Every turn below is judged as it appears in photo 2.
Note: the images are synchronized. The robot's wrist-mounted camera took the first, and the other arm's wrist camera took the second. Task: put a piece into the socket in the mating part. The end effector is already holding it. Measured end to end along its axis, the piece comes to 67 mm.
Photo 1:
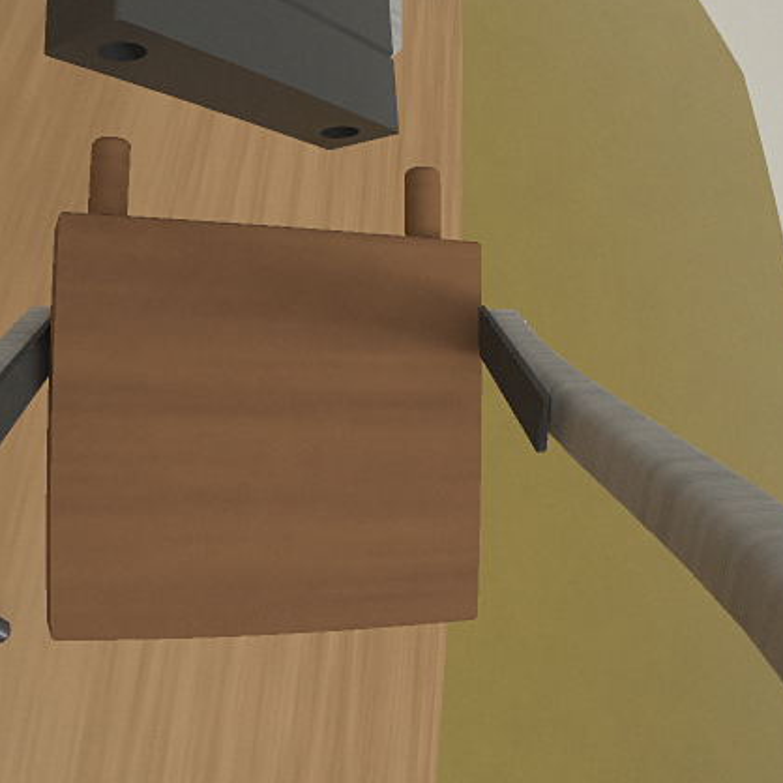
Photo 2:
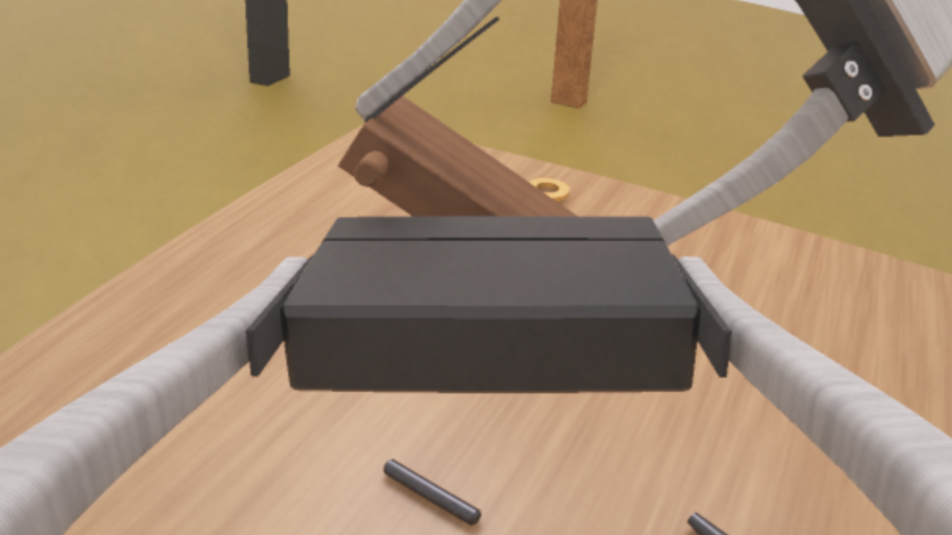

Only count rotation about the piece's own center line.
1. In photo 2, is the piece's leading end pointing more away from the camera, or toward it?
toward

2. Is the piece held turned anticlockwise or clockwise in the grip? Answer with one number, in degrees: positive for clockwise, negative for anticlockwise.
-17
